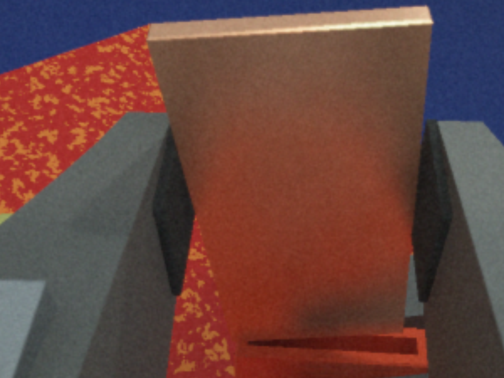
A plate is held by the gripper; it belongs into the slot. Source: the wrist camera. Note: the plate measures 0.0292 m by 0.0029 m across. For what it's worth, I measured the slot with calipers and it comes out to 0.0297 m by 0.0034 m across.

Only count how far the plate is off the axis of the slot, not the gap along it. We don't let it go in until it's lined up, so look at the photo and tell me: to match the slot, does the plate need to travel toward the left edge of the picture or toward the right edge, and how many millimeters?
Toward the right edge, 3.2 mm

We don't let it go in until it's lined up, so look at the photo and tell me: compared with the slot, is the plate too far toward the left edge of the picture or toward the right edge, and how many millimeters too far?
Toward the left edge, 3.2 mm

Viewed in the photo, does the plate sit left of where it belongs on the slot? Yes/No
Yes

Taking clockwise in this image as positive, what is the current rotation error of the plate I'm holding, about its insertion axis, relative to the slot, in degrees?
-2°

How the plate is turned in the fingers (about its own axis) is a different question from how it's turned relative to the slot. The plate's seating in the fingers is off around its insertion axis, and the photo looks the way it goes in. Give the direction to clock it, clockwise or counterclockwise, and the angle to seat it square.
clockwise, 2°

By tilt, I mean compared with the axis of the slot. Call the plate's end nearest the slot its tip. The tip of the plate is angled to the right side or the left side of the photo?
It is angled to the right side.
